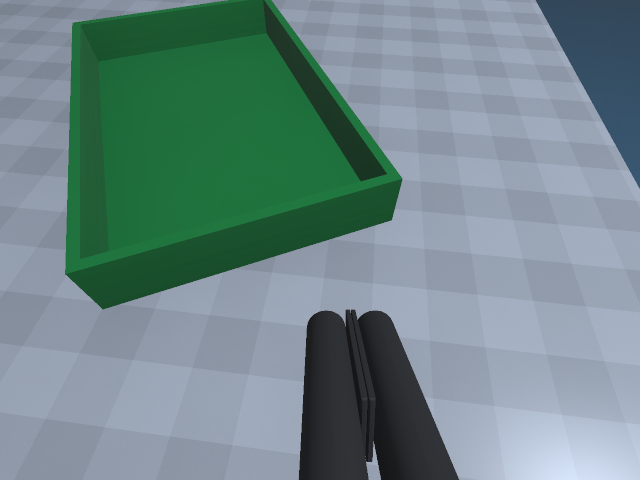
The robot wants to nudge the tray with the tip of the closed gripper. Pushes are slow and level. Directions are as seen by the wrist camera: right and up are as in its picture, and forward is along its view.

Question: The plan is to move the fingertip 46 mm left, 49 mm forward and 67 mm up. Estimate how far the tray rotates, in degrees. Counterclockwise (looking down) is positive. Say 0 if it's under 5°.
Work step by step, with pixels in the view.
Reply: The push goes from (349, 332) to (234, 149).
In the view, it goes mostly up.
The center of mass is at (211, 116). Projected to the push's height, it's at (209, 111).
The push's line passes through the center of mass.
Pushing up, through the center of mass, slides it with almost no turn.
Answer: 0

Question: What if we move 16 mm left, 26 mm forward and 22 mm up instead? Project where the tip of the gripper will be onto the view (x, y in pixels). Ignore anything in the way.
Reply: (300, 255)

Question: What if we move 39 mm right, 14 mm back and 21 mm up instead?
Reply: (500, 265)
